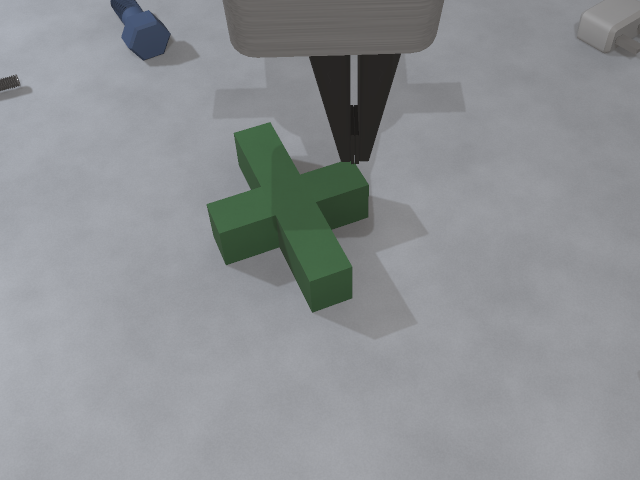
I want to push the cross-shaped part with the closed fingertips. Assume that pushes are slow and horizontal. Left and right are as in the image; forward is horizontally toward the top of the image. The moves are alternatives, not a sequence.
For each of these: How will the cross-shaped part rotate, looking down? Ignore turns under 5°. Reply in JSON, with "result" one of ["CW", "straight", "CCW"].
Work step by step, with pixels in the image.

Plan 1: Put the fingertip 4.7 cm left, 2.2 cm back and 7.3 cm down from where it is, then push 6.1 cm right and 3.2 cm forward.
Center of mass: [289, 211]
Path: [253, 303] to [383, 245]
Looking along the push, its line passes 4.5 cm right of the center of mass.
Pushing on the right turns it counterclockwise.
Answer: {"result": "CCW"}

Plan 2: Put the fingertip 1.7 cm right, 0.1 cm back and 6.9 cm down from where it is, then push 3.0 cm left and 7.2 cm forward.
Center of mass: [289, 211]
Path: [390, 258] to [326, 153]
Looking along the push, its line passes 3.1 cm right of the center of mass.
Pushing on the right turns it counterclockwise.
Answer: {"result": "CCW"}

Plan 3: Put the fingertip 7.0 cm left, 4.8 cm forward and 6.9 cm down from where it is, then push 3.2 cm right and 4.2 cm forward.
Center of mass: [289, 211]
Path: [213, 186] to [280, 129]
Looking along the push, its line passes 3.8 cm left of the center of mass.
Pushing on the left turns it clockwise.
Answer: {"result": "CW"}

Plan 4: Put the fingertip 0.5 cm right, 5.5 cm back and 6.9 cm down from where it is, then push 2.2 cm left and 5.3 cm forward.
Center of mass: [289, 211]
Path: [369, 357] to [317, 259]
Looking along the push, its line passes 0.1 cm left of the center of mass.
That leaves almost no lever to turn it.
Answer: {"result": "straight"}

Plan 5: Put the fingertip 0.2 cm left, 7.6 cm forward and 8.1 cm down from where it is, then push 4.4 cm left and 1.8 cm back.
Center of mass: [289, 211]
Path: [346, 161] to [263, 187]
Looking along the push, its line passes 2.6 cm right of the center of mass.
Pushing on the right turns it counterclockwise.
Answer: {"result": "CCW"}

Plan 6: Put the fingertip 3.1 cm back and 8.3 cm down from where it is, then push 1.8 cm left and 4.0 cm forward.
Center of mass: [289, 211]
Path: [356, 329] to [316, 261]
Looking along the push, its line passes 0.1 cm right of the center of mass.
That leaves almost no lever to turn it.
Answer: {"result": "straight"}
